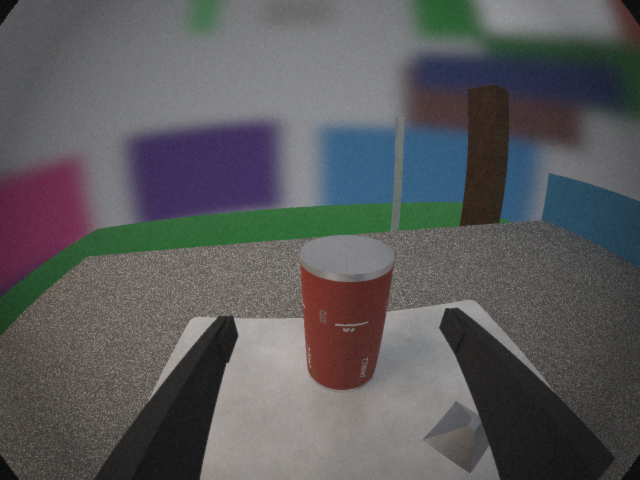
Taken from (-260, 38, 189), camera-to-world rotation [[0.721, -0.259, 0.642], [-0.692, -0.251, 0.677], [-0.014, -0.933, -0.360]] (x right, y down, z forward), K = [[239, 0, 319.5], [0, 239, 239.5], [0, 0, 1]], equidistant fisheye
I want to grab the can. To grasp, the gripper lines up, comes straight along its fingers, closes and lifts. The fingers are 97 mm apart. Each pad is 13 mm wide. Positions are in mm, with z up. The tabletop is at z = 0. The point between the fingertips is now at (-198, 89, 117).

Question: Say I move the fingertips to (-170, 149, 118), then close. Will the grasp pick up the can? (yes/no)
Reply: no

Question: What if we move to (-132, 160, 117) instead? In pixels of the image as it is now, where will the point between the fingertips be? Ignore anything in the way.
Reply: (330, 244)

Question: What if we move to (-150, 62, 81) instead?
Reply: (425, 349)

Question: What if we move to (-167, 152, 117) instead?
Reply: (303, 261)

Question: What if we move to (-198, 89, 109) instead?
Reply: (342, 339)

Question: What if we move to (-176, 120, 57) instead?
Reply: (327, 354)

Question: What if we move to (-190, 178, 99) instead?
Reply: (259, 280)

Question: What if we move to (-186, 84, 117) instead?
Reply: (369, 319)

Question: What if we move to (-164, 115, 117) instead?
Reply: (348, 278)
